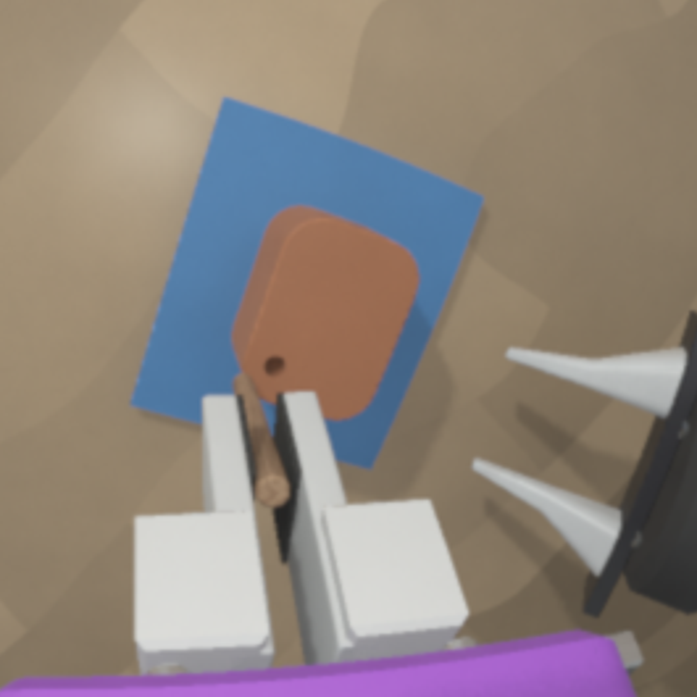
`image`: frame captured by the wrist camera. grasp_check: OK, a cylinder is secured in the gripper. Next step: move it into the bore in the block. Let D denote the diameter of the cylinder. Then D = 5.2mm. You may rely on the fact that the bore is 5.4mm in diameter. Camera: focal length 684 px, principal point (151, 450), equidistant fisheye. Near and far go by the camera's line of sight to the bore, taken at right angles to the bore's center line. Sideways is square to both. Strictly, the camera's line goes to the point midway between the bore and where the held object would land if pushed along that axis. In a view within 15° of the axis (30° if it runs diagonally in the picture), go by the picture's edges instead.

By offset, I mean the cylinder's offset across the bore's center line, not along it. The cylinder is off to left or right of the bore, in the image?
Left
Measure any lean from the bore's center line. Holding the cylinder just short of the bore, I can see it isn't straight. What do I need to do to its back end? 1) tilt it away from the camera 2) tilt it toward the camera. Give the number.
1
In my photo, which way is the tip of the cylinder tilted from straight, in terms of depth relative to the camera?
Away from the camera
